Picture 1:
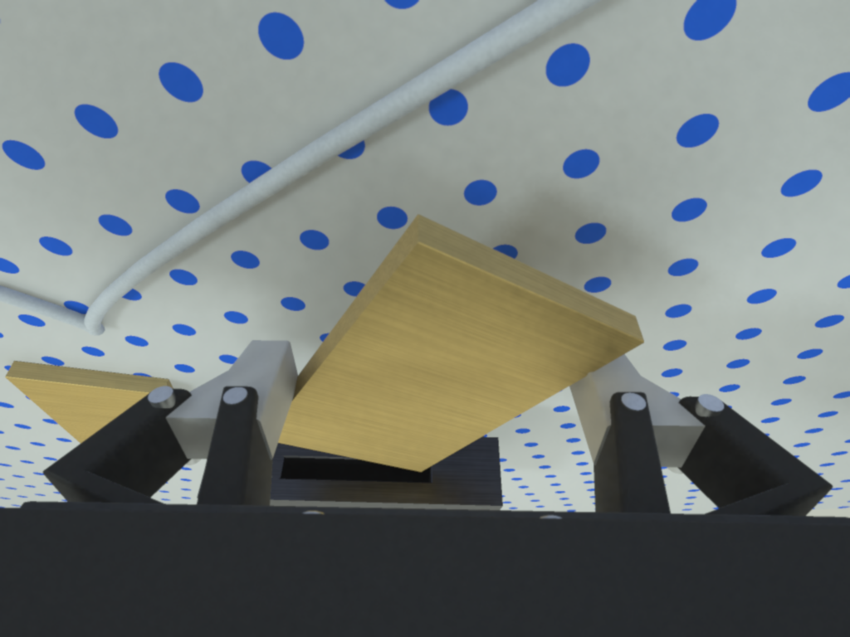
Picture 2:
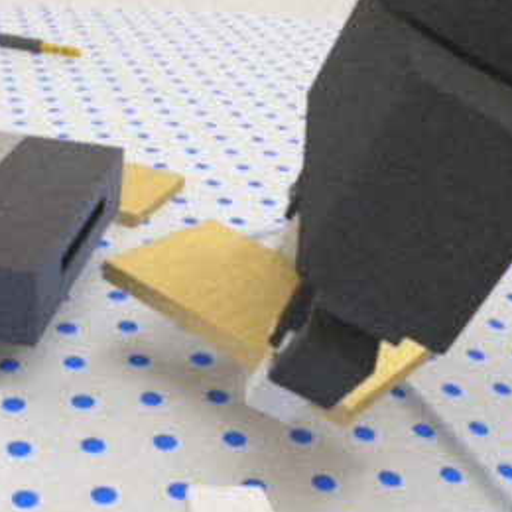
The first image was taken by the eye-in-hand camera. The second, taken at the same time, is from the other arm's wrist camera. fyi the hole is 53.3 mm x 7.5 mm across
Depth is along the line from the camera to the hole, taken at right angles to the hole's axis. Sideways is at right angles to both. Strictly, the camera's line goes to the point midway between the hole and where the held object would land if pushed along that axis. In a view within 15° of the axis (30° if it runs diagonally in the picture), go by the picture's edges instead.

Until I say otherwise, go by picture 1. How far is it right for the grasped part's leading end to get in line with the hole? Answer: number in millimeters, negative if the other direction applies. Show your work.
Tip at (348, 446), hole at (356, 469)
Gap along the axis ≈ 24.6 mm
Pushed straight in, it lands at (356, 468)
Its miss has a component of 0.5 px left
Scale that way ≈ 2.88 px/mm
Offset = 0.5 / 2.88 = 0.2 mm
Final answer: +0.2
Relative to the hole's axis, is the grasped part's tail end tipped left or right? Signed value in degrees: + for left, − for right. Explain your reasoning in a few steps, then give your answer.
Tip at (348, 446)
50 mm back along its center line: (431, 377)
If it were straight, that would be at (323, 374)
The difference has a component of 102.5 px right
At about 4.34 px/mm, that's 102.5 / 4.34 = 23.6 mm
Its tail end leans asin(23.6 / 50) = 28° that way, so its tip points left
Final answer: -28
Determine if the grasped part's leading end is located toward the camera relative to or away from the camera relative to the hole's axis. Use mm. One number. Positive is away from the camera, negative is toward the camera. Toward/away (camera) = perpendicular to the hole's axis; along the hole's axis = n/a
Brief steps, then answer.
Picture 1: tip at (348, 446), hole at (356, 469)
Picture 2: tip at (158, 245), hole at (84, 233)
Let g be the gap along the axis, d the offset away from picture 1's camera, and s the offset to the right in picture 1
s ≈ -0.2 mm
In picture 1 it looks 7.4 mm out along the axis: 0.29 g + 0.96 d = 7.4
In picture 2 it looks 24.0 mm out along the axis: 0.98 g + 0.17 d - 0.14 s = 24.0
Solving: g = 24.4 mm, d = 0.3 mm
Final answer: +0.3
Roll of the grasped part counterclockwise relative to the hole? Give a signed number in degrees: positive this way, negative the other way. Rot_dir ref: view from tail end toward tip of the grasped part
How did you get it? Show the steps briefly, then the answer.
Across its tip, its midline runs from (264, 428) to (420, 462)
Matched to the hole, that would run from (264, 428) to (420, 462)
So it's rolled about 0°
Final answer: 0
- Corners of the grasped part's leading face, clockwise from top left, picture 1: (266, 417), (420, 452), (420, 472), (261, 439)
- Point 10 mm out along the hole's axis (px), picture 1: (353, 460)
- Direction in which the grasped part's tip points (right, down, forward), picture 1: [-0.51, 0.51, 0.69]
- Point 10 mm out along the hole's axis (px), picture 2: (114, 237)
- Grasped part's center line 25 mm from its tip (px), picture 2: (219, 279)
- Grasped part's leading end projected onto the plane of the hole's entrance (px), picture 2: (84, 233)
